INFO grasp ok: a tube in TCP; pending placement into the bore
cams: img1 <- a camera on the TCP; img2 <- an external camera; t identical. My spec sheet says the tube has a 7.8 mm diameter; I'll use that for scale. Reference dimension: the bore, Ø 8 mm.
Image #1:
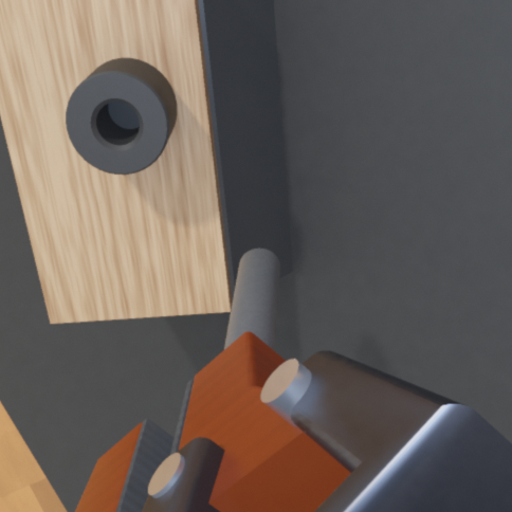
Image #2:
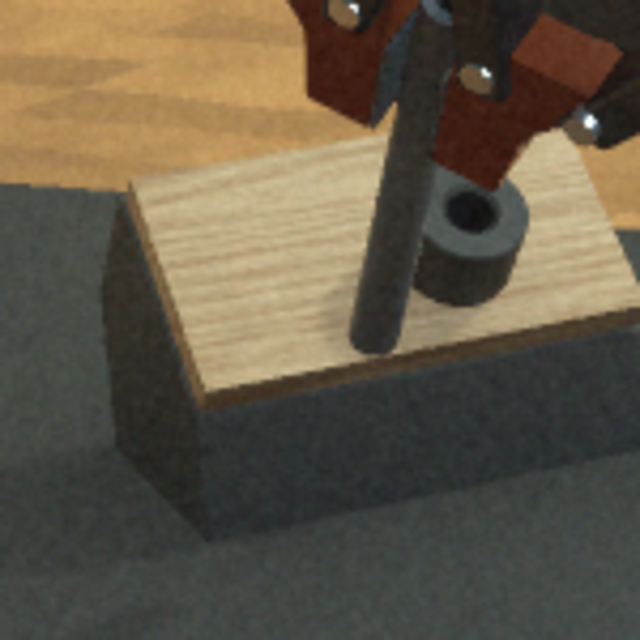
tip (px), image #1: (259, 267)
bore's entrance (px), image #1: (117, 125)
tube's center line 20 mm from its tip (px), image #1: (253, 321)
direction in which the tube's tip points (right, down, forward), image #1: [0.07, -0.50, 0.86]
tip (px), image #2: (373, 335)
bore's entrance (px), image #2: (471, 209)
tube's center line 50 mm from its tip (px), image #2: (421, 123)
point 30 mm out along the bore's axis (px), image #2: (510, 93)
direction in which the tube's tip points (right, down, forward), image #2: [-0.13, 0.65, 0.75]
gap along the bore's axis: 8 mm
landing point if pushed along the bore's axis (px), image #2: (363, 366)
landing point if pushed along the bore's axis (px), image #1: (260, 249)
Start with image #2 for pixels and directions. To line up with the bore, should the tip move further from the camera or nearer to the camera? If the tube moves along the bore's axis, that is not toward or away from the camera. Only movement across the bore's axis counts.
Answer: further
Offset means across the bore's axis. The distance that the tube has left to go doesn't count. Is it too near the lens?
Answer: Yes
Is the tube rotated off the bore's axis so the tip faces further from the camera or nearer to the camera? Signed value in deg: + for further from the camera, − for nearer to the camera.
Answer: -1
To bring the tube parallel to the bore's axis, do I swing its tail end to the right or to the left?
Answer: right
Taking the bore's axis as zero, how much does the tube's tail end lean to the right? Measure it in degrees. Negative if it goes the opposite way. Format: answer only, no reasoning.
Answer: -3
